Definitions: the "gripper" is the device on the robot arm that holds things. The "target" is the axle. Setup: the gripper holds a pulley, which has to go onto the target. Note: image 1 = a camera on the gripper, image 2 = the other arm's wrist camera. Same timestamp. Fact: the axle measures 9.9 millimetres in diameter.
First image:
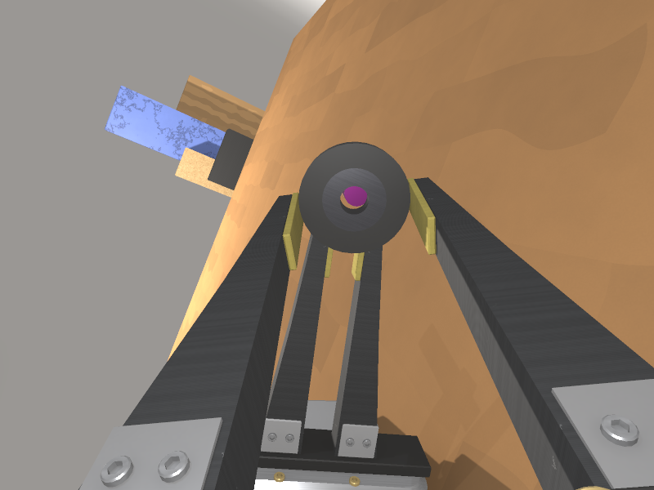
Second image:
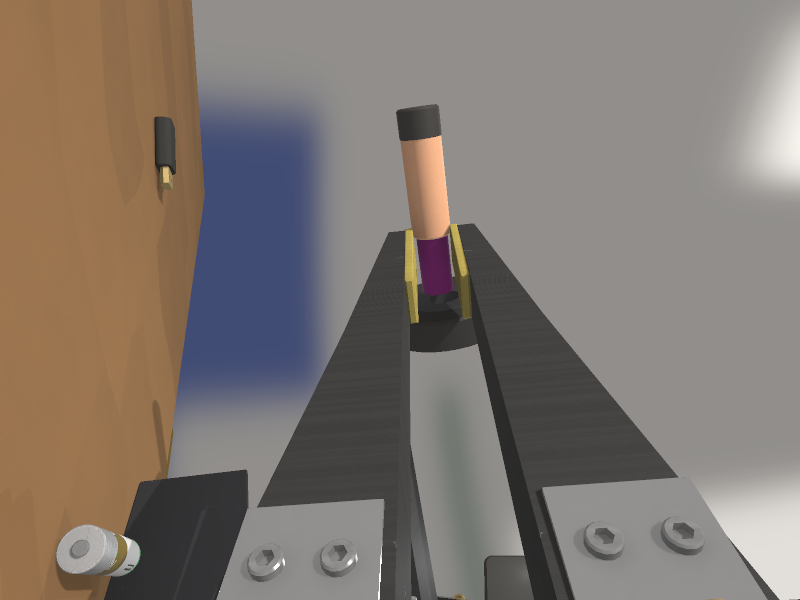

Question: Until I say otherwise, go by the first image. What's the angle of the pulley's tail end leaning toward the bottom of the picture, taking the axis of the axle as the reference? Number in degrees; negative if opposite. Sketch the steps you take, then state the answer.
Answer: Leading end at (353, 195)
10 mm back along its center line: (354, 200)
If it were straight, that would be at (356, 200)
The difference has a component of 0.5 px toward the bottom of the picture
At about 2.71 px/mm, that's 0.5 / 2.71 = 0.2 mm
Its tail end leans asin(0.2 / 10) = 1° that way, so its leading end points toward the top of the picture
Final answer: 1
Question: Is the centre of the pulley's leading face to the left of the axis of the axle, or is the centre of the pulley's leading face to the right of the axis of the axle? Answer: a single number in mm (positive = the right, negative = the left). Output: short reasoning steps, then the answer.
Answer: Leading end at (353, 195), axle at (357, 194)
Gap along the axis ≈ 2.7 mm
Pushed straight on, it lands at (352, 194)
Its miss has a component of 4.4 px to the left
Scale that way ≈ 2.54 px/mm
Offset = 4.4 / 2.54 = 1.7 mm
Final answer: -1.7
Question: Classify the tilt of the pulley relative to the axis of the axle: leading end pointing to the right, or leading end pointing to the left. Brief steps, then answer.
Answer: Leading end at (353, 195)
10 mm back along its center line: (354, 200)
If it were straight, that would be at (356, 200)
The difference has a component of 2.1 px to the left
At about 2.74 px/mm, that's 2.1 / 2.74 = 0.8 mm
Its tail end leans asin(0.8 / 10) = 5° that way, so its leading end points to the right
Final answer: right
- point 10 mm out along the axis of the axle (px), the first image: (360, 198)
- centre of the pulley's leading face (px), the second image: (444, 297)
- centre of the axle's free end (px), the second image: (438, 289)
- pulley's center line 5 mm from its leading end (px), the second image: (446, 311)
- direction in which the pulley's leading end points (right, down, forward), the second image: [-0.21, -0.92, -0.34]
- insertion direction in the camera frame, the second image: [-0.13, -0.92, -0.37]
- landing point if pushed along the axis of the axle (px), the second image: (443, 289)
